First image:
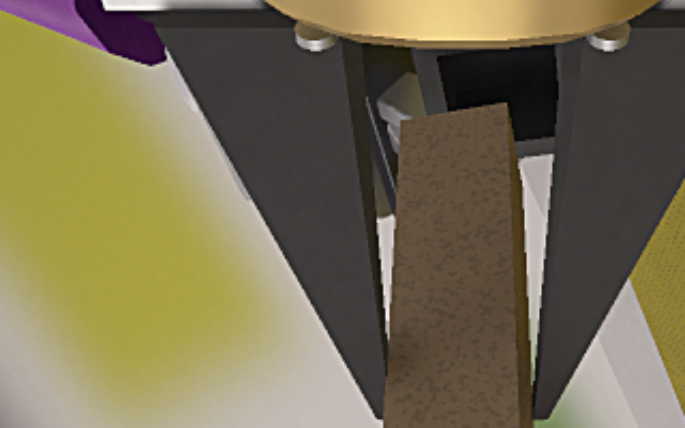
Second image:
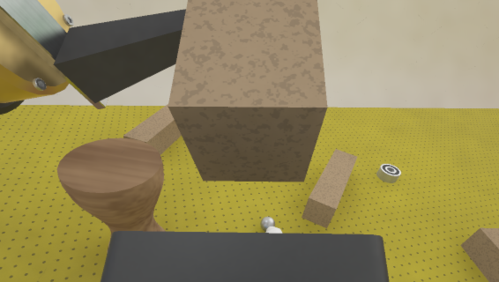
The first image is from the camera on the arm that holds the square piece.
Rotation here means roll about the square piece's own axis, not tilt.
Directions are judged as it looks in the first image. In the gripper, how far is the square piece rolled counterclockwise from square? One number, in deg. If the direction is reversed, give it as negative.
+11.3
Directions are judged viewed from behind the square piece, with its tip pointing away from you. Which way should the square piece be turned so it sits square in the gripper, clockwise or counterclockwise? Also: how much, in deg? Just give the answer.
11.3° clockwise
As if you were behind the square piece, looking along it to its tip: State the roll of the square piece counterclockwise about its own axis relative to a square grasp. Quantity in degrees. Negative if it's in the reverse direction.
+11.3
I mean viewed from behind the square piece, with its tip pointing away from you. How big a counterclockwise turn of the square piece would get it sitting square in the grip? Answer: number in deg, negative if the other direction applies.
-11.3
